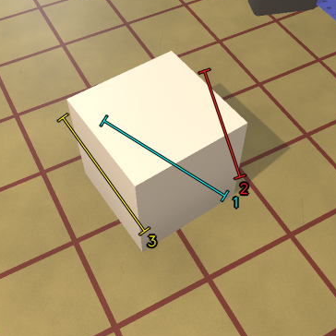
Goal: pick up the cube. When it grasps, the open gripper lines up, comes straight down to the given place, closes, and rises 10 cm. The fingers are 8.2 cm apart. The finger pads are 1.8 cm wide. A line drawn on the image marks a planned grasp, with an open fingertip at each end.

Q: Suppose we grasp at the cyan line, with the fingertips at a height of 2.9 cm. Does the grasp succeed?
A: Yes.
